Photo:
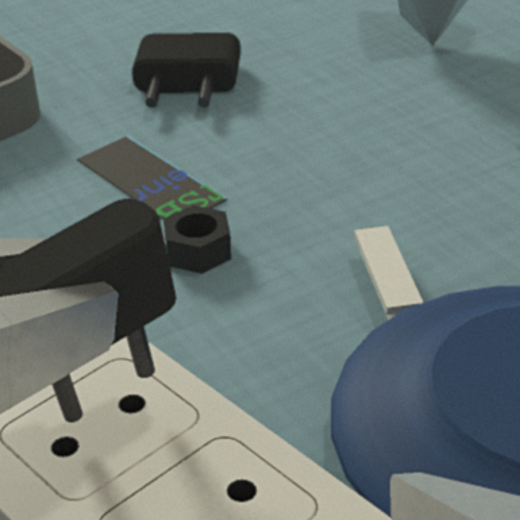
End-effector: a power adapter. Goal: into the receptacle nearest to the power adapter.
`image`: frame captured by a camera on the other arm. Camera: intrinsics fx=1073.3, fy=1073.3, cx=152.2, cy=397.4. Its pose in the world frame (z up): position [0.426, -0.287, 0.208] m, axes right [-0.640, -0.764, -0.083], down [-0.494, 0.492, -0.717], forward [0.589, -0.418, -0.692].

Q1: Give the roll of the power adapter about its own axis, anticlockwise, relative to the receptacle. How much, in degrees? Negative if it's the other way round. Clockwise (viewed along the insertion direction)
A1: -7
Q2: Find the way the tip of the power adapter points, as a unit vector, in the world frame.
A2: [0.00, -0.12, -0.99]
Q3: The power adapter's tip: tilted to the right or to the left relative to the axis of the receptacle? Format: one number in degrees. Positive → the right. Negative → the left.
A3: 6
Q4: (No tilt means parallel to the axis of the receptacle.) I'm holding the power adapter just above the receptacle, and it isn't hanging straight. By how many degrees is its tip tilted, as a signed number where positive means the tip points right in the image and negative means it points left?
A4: 6°
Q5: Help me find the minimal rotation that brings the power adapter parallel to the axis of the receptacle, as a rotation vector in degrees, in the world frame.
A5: [7, 0, 0]
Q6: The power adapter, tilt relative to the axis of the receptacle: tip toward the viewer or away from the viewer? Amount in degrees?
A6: 4° away
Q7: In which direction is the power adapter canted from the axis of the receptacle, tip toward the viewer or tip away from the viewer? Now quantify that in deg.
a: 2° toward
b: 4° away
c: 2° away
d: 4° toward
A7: b
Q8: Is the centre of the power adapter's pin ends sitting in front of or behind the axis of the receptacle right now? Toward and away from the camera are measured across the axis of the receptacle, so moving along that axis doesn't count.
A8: behind
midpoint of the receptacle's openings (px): (99,424)
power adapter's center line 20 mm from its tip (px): (90,330)
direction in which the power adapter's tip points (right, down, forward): [0.17, 0.65, 0.74]
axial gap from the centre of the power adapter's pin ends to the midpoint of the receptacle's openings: 7.0 mm
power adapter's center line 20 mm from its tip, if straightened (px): (99,324)
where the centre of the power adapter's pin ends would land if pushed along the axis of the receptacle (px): (113,416)
